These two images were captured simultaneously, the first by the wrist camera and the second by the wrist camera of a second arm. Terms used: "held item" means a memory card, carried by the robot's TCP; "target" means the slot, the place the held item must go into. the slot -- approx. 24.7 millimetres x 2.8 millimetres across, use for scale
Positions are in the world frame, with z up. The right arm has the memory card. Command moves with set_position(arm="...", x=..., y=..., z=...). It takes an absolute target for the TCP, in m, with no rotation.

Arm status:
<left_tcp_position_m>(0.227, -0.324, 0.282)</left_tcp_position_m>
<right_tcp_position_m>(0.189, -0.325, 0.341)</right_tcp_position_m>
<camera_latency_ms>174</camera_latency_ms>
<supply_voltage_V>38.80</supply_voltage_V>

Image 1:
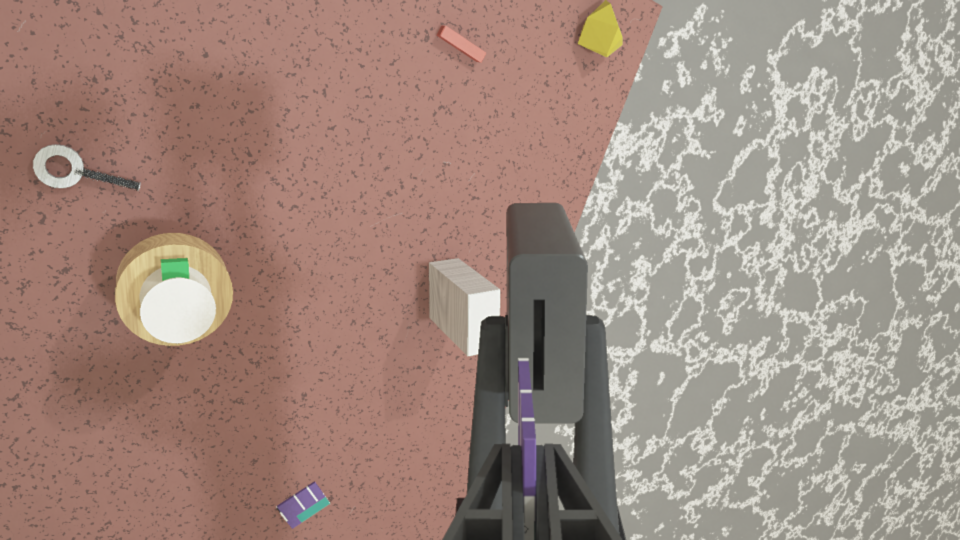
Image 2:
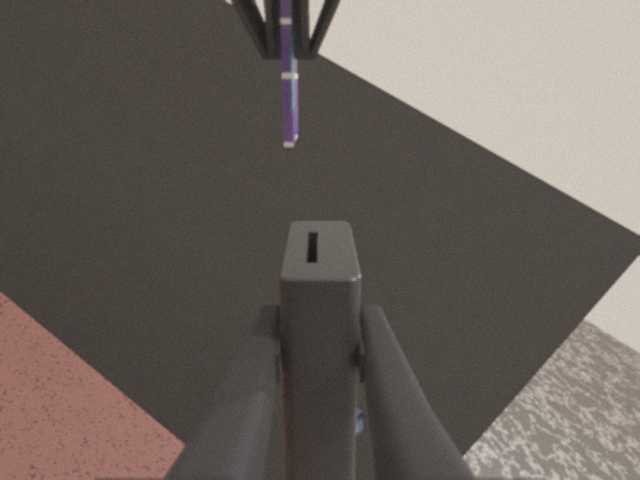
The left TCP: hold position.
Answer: set_position(arm="left", x=0.227, y=-0.324, z=0.282)
